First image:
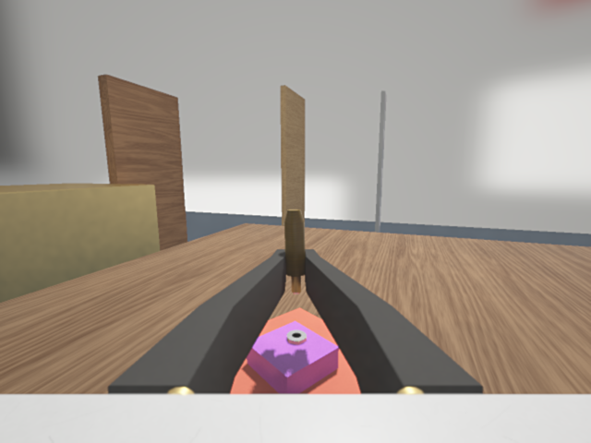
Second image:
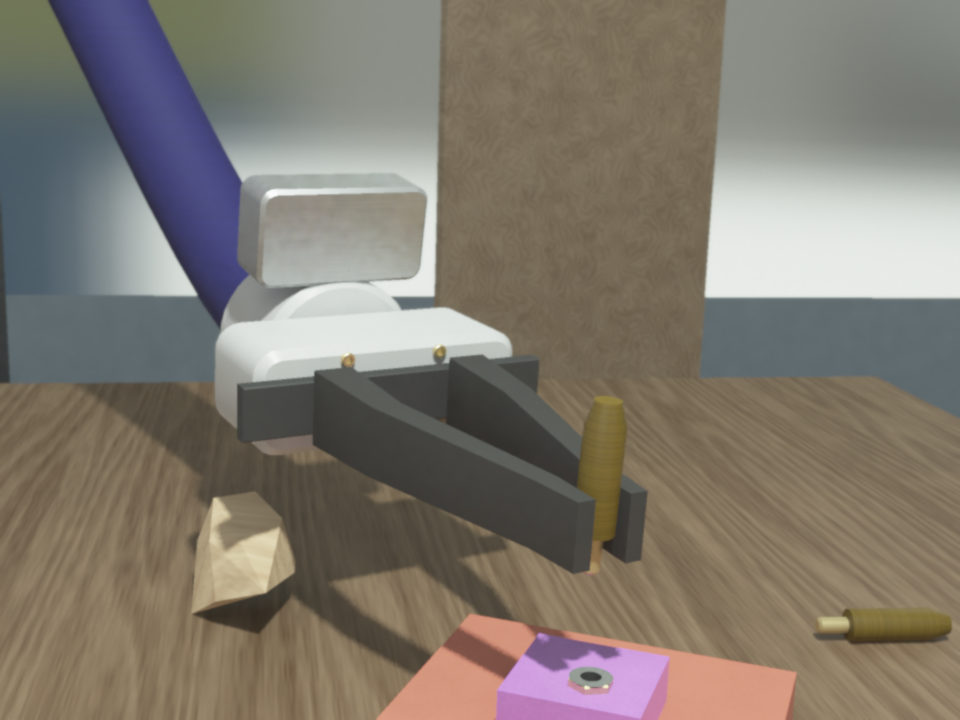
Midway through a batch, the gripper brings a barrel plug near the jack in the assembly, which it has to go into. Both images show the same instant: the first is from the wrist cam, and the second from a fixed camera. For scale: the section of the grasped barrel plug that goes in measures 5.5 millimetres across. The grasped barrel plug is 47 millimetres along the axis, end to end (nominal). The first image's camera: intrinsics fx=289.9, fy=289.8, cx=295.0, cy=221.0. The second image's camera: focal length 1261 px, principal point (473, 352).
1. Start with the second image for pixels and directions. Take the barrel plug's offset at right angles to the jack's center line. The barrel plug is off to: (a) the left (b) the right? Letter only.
a

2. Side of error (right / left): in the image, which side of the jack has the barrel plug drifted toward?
Left

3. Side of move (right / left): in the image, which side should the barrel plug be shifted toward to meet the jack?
Right

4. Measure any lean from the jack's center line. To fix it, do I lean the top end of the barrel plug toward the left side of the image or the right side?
Left side

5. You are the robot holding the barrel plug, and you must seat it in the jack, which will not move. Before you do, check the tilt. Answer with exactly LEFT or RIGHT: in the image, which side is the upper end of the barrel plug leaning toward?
RIGHT

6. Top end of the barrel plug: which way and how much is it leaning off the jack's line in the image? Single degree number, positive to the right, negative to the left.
3°

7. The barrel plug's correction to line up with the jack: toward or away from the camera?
Toward

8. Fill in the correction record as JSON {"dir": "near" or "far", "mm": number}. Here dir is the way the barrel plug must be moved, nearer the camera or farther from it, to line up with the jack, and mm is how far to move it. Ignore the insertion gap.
{"dir": "near", "mm": 2.8}

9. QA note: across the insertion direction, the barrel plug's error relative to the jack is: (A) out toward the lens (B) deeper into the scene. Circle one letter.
B

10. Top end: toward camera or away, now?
toward

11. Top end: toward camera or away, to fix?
away

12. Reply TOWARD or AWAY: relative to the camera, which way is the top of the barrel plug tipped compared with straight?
TOWARD
